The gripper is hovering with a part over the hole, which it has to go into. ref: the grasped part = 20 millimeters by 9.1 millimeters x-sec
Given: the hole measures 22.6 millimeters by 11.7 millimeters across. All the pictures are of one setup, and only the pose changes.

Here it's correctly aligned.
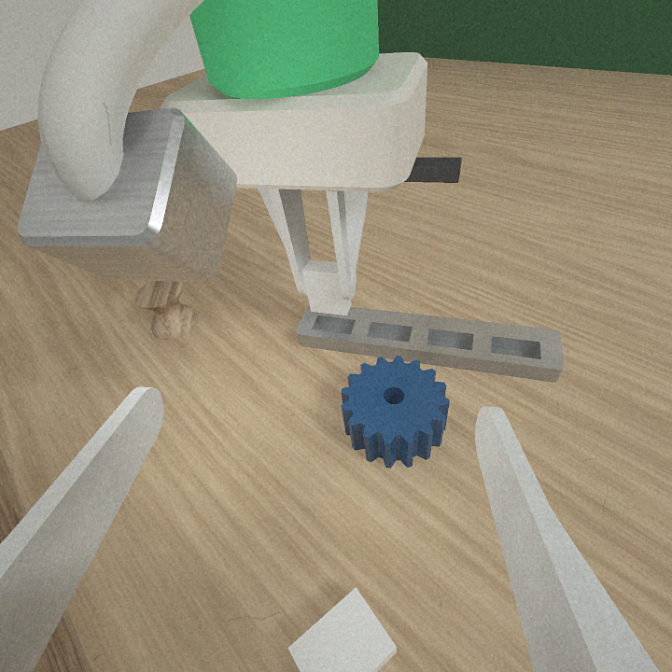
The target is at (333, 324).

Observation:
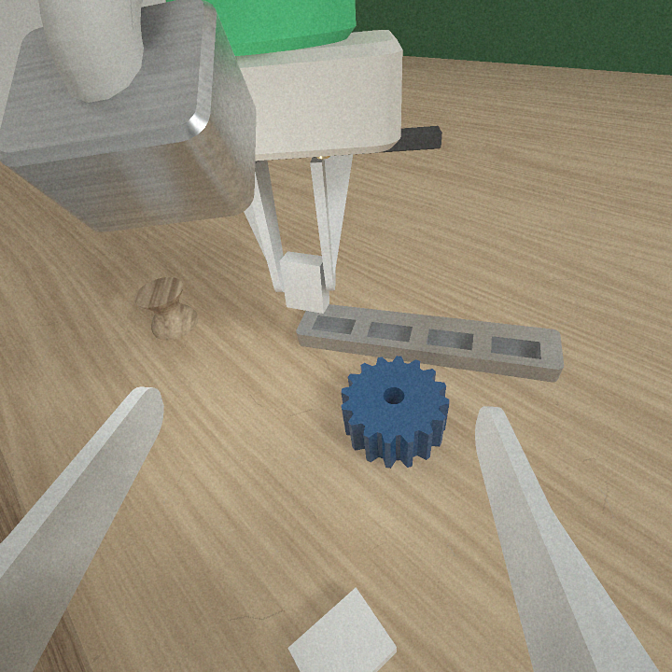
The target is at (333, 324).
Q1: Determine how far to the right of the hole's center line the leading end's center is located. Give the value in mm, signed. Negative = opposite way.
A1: -11.6

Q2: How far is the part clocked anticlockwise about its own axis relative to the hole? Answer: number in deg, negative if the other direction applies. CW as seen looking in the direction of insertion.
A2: -2

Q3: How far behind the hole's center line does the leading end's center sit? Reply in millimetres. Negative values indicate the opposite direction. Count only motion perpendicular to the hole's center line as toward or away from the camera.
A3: -5.6

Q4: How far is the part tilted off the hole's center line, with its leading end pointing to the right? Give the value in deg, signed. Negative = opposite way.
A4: -4

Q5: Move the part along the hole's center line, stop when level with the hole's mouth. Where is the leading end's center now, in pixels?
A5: (314, 335)

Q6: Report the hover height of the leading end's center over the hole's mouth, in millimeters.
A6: 21.7 mm

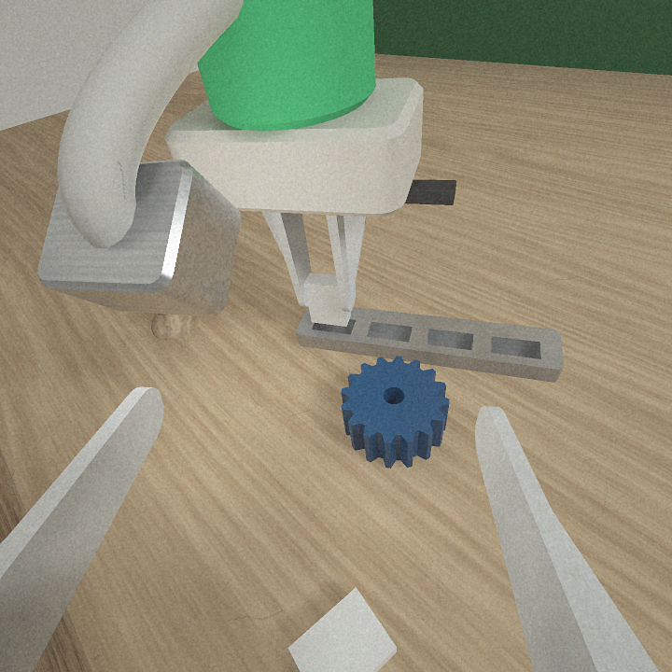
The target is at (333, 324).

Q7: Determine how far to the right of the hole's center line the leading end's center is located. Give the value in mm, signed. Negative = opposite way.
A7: -0.8

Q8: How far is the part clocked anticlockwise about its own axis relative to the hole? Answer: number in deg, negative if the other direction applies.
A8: 0

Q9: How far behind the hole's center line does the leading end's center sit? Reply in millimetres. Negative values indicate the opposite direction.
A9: 0.4

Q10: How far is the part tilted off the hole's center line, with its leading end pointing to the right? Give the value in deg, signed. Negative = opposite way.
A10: 0

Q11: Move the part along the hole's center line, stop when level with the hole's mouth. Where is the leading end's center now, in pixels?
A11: (332, 324)

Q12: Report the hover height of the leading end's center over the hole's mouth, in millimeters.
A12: 4.2 mm

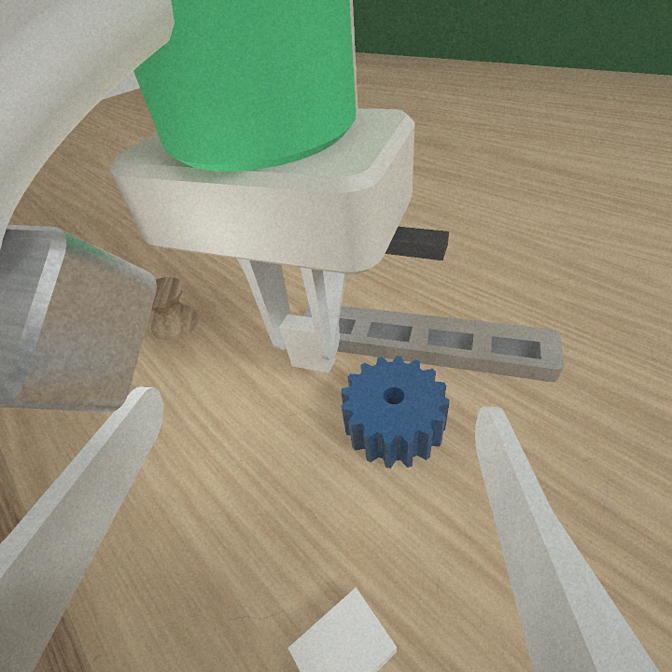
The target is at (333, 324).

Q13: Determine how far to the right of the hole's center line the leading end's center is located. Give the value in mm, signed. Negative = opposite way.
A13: -14.0

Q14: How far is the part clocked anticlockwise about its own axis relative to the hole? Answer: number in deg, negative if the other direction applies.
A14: -4

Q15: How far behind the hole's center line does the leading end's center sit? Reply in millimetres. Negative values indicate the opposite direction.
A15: -29.5

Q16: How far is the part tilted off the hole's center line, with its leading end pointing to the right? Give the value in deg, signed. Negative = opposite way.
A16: 2

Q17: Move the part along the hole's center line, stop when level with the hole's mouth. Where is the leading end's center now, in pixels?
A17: (315, 368)

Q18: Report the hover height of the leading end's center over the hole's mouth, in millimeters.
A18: 4.2 mm

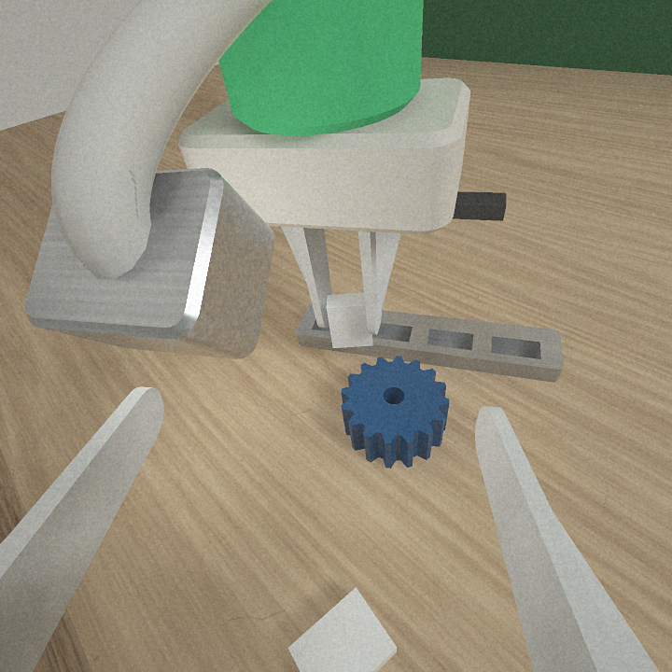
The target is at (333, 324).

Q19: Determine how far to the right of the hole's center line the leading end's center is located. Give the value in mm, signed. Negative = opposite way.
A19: 8.9

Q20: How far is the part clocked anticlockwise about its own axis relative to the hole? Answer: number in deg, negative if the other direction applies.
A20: 16

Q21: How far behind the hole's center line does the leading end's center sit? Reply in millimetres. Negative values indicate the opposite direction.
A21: -21.7

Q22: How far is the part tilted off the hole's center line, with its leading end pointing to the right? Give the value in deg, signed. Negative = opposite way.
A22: 0

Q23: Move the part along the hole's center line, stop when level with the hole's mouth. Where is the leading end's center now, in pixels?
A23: (353, 350)

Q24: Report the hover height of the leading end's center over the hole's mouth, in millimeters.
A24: 7.6 mm

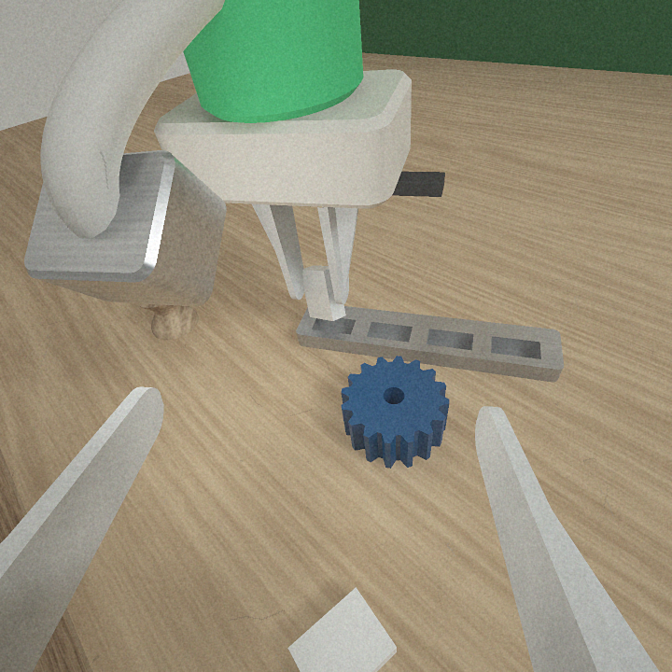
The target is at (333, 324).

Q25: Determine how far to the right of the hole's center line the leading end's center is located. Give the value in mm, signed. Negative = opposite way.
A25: -2.7

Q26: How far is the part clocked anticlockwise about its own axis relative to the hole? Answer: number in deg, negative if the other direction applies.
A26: -28

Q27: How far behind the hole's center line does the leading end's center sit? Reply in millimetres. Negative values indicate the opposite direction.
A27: -0.6

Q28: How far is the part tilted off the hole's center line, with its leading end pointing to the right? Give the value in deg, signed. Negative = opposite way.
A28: 2

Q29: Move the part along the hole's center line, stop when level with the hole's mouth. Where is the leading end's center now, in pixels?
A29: (329, 326)

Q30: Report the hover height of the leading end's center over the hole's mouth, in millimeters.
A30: 7.3 mm

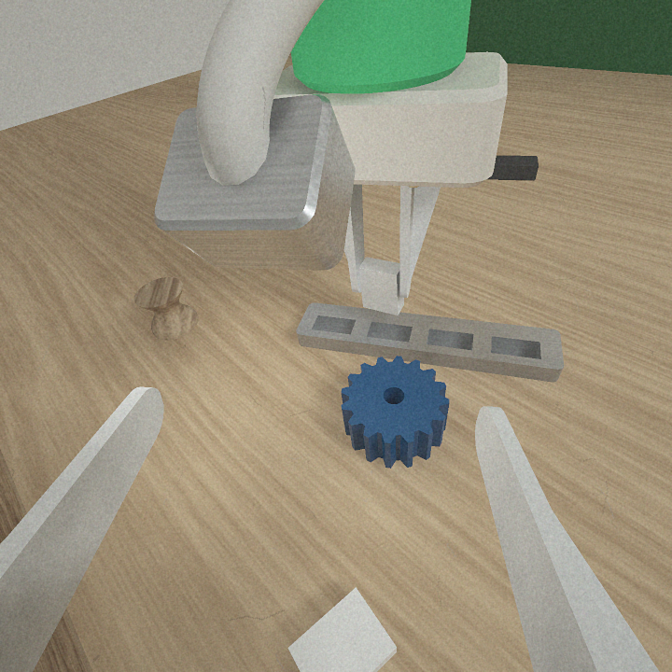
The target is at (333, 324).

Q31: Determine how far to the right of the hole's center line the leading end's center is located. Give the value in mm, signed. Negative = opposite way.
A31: 28.1

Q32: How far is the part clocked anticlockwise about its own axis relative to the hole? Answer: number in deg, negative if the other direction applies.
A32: -11

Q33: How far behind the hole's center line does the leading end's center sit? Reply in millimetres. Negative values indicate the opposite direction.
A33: 0.9

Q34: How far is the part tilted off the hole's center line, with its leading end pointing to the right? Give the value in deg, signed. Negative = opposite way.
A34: 2

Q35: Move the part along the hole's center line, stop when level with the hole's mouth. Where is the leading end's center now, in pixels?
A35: (384, 318)

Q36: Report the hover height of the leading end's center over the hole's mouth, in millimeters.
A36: 9.5 mm

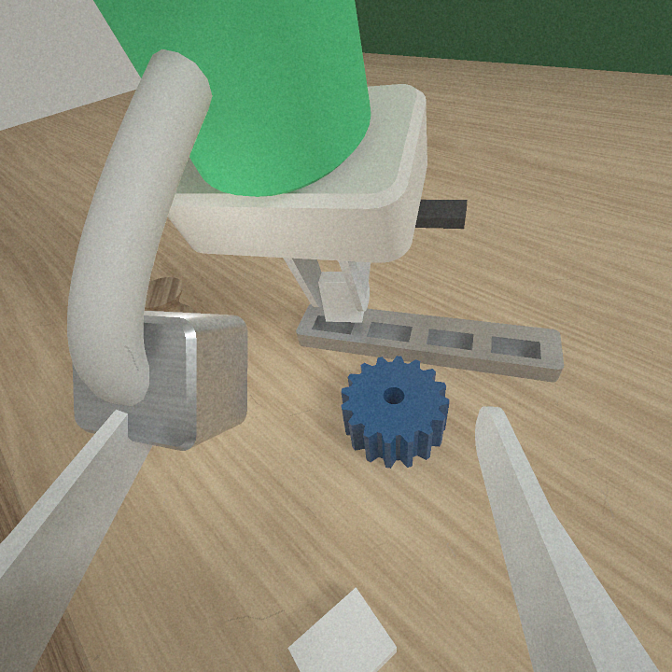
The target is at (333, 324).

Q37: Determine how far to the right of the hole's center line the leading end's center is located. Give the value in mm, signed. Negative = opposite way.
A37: 6.9

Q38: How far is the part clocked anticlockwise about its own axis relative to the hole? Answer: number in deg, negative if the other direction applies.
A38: 7

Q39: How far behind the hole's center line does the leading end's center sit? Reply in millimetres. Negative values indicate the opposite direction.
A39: 0.5

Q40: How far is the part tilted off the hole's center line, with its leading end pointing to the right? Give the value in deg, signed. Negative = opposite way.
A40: 1

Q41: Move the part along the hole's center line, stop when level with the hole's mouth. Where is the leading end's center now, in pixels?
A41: (345, 322)

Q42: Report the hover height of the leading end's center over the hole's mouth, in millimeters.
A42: 4.5 mm
